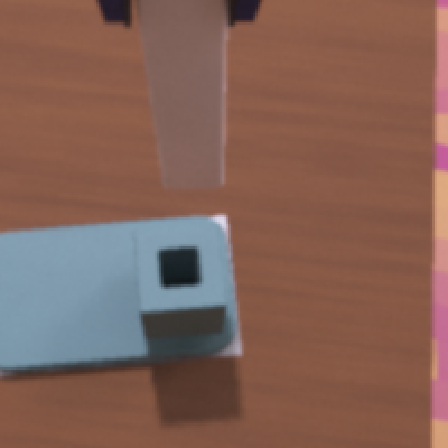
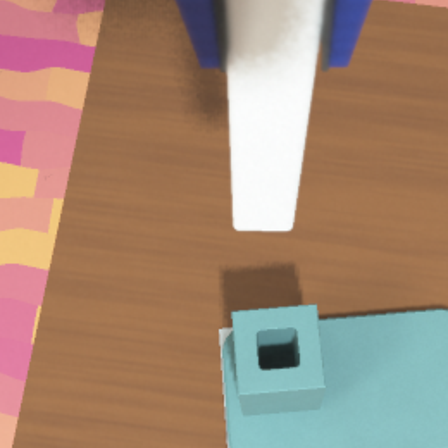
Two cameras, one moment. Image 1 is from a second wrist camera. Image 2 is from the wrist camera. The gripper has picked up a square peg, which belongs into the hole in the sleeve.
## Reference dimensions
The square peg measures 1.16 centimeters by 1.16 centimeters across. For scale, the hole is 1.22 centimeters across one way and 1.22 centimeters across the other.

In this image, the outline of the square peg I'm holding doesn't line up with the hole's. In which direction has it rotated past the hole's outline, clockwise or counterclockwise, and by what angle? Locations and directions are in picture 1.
Clockwise, 5°.
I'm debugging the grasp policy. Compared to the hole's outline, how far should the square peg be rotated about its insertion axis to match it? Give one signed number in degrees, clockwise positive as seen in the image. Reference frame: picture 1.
-5°
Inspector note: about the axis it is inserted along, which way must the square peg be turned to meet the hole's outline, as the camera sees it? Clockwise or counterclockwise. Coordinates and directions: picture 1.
counterclockwise
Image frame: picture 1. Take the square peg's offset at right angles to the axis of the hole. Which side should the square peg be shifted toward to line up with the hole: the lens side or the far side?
the far side
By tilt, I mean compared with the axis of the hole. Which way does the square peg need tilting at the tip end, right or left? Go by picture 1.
Left
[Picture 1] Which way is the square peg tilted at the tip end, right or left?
Right
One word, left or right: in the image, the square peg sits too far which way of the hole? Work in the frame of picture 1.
right
